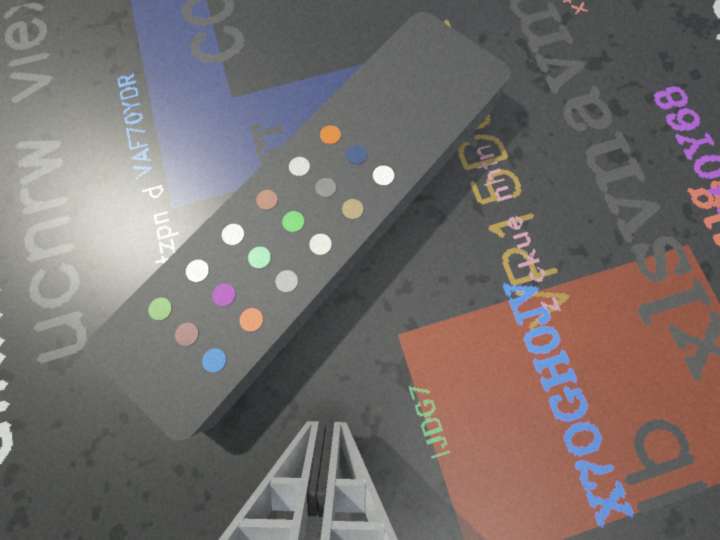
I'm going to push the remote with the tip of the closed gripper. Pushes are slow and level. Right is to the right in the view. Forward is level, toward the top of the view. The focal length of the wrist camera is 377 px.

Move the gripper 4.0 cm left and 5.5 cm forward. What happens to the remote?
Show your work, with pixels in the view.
The push goes from [326, 432] to [210, 256].
In the view, it goes mostly up.
The center of mass is at [320, 206]. Projected to the push's height, it's at [319, 201].
The push's line passes left of the center of mass.
Pushing up, left of the center of mass, turns it clockwise.
Answer: It slides, and turns clockwise by about 25° (seen from above).

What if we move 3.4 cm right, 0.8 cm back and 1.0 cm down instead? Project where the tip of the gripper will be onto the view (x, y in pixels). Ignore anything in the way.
[434, 451]
